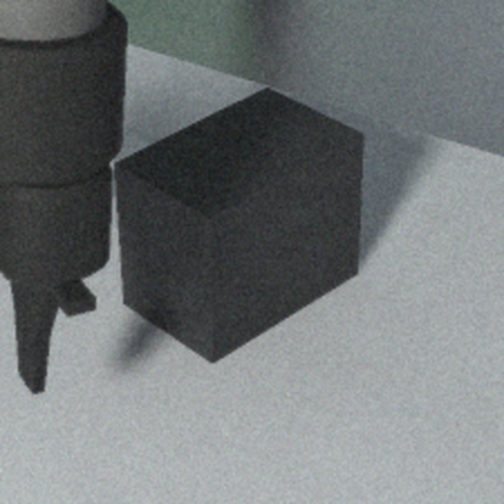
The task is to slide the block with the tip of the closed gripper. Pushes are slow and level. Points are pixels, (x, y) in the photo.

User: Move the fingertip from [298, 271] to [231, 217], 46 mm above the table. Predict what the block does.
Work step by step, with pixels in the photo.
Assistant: In the photo, it goes mostly left.
The center of mass is at [240, 220]. Projected to the push's height, it's at [240, 210].
The push's line passes below the center of mass.
Pushing left, below the center of mass, turns it clockwise.
Answer: It slides, and turns clockwise by about 15° (seen from above).
